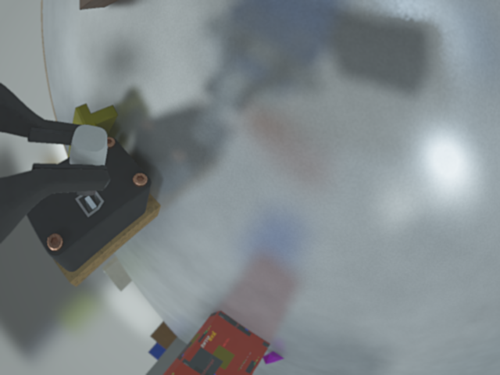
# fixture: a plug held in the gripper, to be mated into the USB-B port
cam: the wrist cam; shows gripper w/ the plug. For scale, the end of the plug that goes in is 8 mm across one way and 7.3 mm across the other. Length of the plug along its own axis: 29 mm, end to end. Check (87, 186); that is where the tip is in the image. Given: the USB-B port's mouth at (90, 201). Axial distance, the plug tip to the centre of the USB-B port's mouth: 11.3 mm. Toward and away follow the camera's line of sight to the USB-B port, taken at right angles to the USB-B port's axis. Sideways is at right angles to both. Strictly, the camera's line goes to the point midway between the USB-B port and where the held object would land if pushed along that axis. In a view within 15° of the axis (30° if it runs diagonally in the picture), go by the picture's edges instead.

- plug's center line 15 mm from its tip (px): (87, 165)
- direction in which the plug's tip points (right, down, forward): [-0.60, 0.45, 0.66]
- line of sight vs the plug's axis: 27°
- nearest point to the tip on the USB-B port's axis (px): (87, 187)
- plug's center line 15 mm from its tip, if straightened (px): (82, 162)
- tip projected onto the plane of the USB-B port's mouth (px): (90, 201)
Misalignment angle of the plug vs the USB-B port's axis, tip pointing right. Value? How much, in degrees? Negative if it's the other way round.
-6
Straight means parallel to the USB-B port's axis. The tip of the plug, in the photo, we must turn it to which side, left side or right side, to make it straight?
right
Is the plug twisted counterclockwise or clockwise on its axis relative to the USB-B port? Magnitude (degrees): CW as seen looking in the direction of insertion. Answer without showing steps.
clockwise, 41°
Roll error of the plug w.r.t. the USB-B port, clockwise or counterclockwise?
clockwise
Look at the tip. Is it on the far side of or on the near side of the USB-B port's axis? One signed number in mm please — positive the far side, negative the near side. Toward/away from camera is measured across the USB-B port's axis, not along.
0
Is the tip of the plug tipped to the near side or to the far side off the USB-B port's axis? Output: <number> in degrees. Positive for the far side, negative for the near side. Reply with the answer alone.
7
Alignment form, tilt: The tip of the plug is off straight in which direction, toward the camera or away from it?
The tip is off straight by 7° away from the camera.
